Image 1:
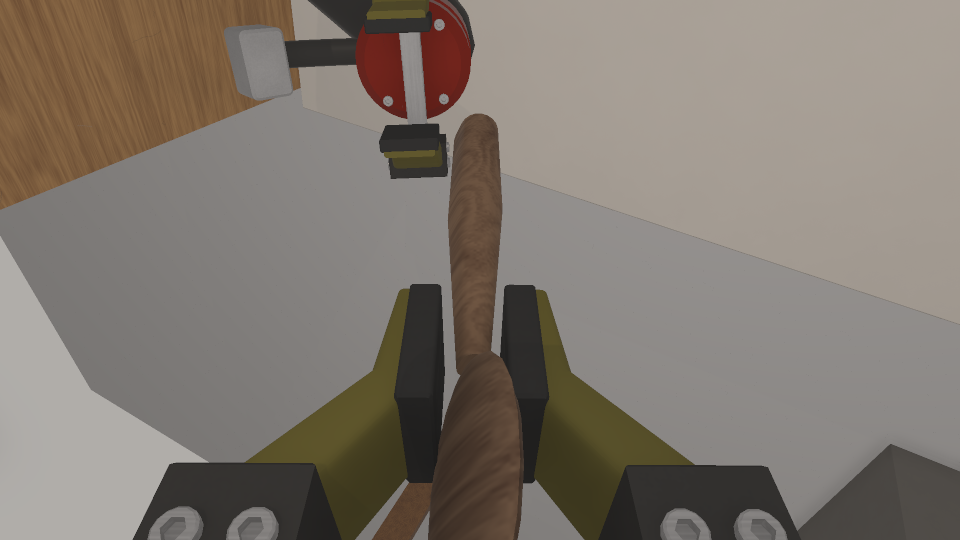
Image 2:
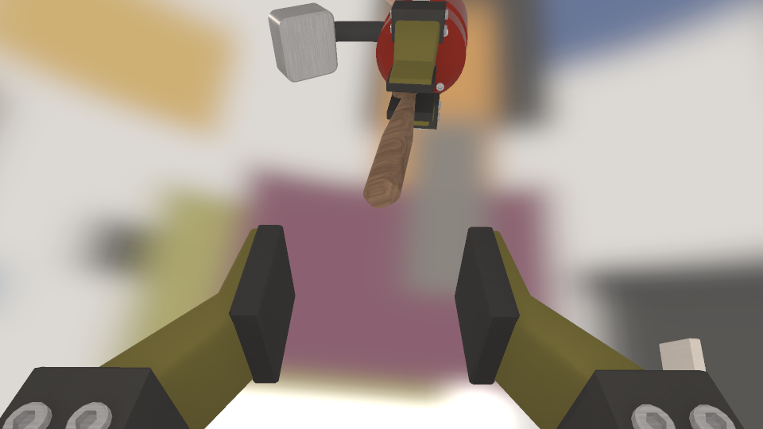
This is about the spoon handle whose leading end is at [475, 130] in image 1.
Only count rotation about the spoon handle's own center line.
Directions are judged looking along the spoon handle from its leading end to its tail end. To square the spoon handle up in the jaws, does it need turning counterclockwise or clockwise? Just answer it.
clockwise
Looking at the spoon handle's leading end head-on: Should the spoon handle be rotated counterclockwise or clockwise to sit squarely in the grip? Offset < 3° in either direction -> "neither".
clockwise
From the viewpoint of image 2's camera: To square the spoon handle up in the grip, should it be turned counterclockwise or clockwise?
clockwise
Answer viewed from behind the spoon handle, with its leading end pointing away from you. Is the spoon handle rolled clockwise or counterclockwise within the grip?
clockwise
